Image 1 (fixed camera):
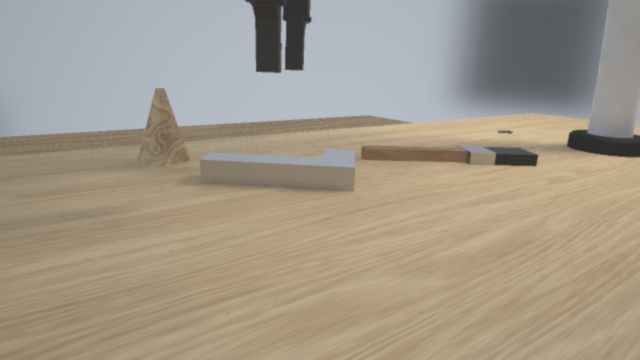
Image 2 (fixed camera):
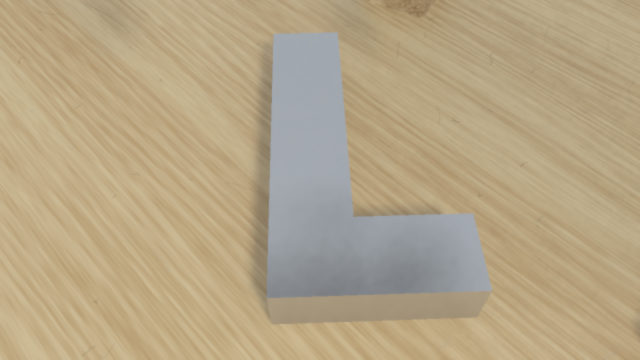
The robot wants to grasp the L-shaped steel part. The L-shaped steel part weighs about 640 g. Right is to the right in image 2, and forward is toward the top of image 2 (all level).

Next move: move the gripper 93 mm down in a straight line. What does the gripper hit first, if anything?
The table
